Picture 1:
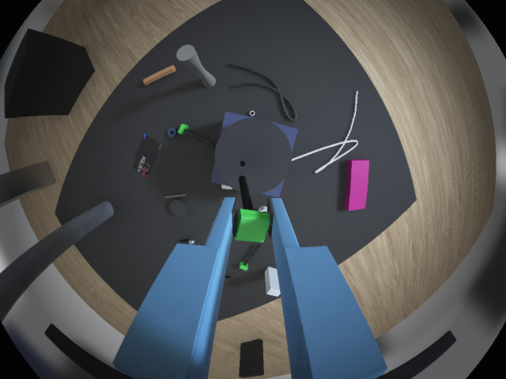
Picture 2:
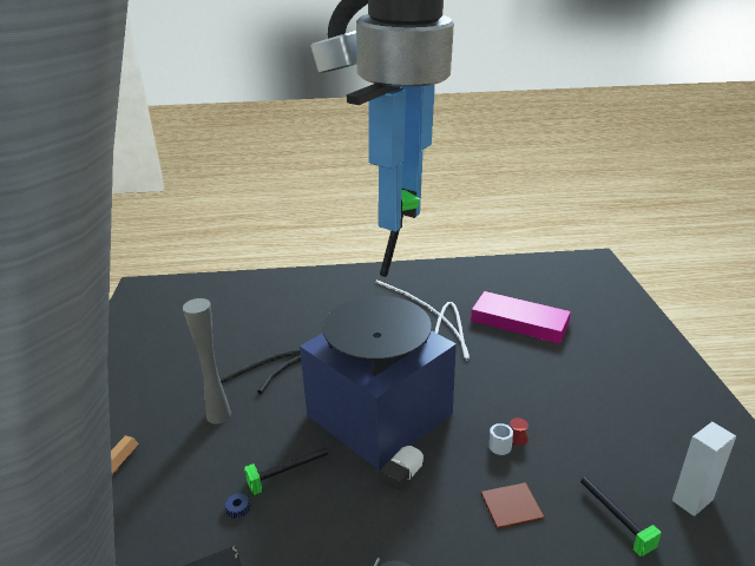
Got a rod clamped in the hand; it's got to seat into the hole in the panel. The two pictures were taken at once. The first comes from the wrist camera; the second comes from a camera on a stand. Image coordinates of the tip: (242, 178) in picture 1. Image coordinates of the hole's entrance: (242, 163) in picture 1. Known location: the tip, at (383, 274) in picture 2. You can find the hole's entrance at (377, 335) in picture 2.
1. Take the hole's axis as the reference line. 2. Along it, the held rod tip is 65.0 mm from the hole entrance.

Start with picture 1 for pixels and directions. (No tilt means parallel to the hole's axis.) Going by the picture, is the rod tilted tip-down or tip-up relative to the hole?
tip-up
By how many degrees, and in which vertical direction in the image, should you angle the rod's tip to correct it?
11° down
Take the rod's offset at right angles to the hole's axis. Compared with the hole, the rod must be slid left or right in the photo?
Left
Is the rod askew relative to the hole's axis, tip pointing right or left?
left
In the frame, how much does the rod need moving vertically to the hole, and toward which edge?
6 mm, toward the top edge
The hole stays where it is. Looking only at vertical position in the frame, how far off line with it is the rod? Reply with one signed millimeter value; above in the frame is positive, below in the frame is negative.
-6 mm
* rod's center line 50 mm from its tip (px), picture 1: (248, 206)
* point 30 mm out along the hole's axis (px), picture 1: (240, 167)
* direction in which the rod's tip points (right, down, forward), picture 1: [-0.14, -0.46, 0.87]
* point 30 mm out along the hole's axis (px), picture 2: (376, 308)
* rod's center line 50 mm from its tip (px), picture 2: (396, 224)
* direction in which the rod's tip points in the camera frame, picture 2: [-0.23, 0.85, 0.48]
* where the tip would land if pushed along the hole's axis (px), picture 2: (384, 334)
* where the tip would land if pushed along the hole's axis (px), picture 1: (245, 168)
